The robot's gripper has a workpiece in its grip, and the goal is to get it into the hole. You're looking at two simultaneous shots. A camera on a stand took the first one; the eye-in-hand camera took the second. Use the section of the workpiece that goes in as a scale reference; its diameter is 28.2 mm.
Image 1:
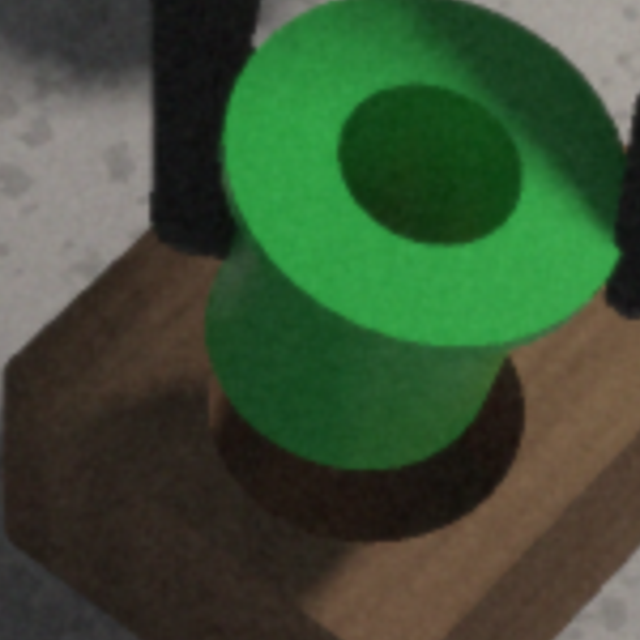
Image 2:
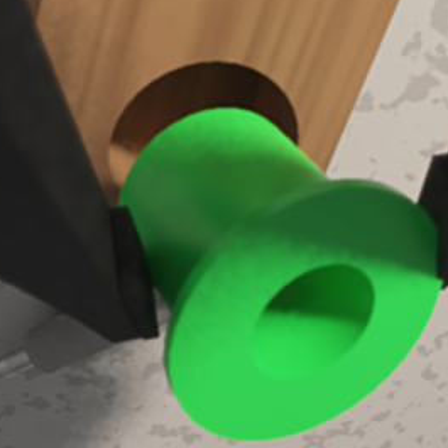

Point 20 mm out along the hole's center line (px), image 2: [237, 222]
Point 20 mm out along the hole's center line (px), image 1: [378, 291]
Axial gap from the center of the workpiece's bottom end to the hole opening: 11.5 mm
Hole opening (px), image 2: [206, 150]
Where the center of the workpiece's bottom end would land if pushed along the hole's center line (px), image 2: [192, 156]
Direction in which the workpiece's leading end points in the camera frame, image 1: [-0.29, 0.55, 0.78]
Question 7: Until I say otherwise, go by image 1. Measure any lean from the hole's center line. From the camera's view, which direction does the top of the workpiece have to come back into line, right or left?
Left
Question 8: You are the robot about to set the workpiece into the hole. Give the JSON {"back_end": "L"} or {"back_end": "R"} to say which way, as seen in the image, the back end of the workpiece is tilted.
{"back_end": "R"}
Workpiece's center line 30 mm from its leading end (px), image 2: [307, 314]
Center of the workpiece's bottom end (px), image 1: [348, 340]
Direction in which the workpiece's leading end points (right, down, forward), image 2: [-0.44, -0.51, 0.74]
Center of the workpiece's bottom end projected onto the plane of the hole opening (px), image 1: [343, 405]
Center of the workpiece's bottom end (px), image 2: [208, 195]
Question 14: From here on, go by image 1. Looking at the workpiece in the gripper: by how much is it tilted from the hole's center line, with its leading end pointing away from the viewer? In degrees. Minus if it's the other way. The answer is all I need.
2
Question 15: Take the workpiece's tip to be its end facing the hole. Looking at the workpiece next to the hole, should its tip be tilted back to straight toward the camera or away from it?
Its tip should be tilted back toward the camera.
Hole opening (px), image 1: [367, 407]
